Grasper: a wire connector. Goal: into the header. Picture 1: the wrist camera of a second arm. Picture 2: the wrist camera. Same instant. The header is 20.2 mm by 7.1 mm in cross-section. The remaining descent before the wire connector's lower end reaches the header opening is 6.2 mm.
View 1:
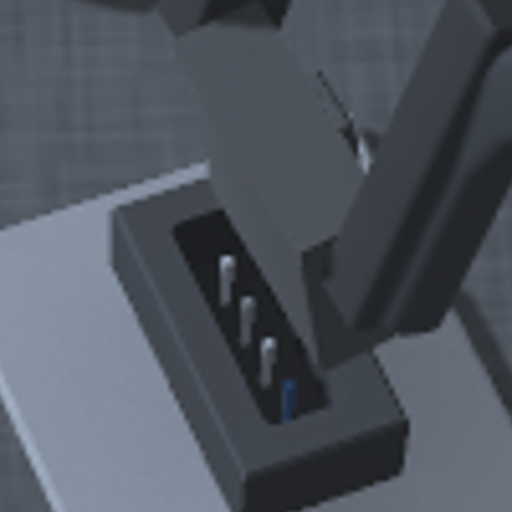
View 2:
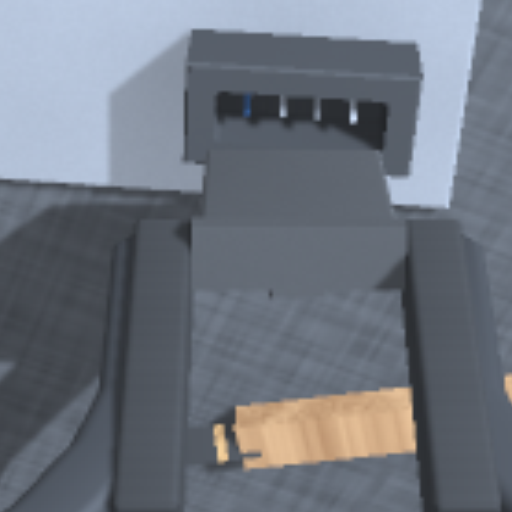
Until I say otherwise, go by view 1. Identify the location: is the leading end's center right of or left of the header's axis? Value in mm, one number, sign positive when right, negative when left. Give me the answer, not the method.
3.1
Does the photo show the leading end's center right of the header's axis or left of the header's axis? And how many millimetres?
3.1 mm right
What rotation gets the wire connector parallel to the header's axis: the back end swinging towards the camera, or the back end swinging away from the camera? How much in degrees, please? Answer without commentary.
2° away
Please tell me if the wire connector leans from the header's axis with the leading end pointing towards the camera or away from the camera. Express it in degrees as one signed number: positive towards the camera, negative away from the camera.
-2
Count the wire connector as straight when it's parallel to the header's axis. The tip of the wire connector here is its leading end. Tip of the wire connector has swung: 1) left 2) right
2
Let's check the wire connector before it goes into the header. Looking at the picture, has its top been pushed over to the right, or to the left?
Left
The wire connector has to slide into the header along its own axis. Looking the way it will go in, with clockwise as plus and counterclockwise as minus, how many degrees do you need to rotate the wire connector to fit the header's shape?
+3°
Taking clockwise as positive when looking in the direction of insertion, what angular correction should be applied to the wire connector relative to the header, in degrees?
3°
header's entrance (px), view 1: (259, 311)
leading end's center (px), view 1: (303, 261)
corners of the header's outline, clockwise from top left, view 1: (168, 226), (250, 198), (351, 399), (268, 428)
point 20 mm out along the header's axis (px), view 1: (271, 164)
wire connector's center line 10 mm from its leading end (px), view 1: (290, 190)
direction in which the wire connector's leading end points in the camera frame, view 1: [0.14, 0.40, 0.91]
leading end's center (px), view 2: (292, 175)
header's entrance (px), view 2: (300, 122)
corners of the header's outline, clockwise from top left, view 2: (215, 91), (389, 102), (383, 153), (213, 142)
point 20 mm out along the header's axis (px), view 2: (298, 226)
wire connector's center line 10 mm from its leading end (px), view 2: (295, 217)
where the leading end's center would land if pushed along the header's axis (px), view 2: (293, 145)
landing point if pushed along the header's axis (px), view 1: (299, 304)
